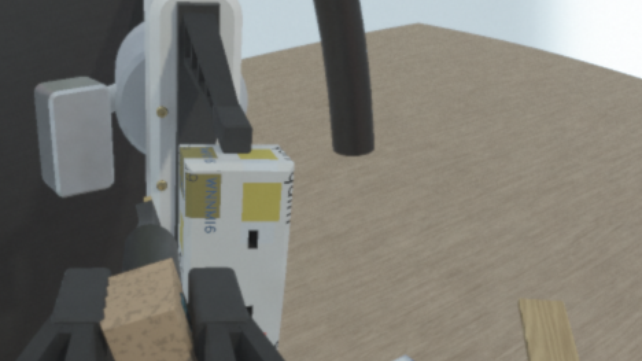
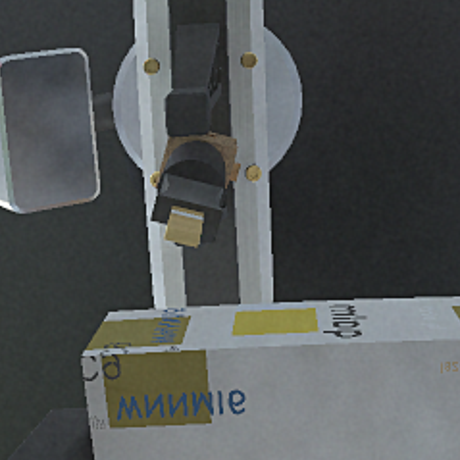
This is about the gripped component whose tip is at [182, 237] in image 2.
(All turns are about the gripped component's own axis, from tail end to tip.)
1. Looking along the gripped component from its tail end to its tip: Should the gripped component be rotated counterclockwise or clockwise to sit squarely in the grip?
clockwise

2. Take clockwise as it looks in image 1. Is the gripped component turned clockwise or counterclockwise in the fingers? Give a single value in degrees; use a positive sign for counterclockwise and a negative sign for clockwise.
18.3
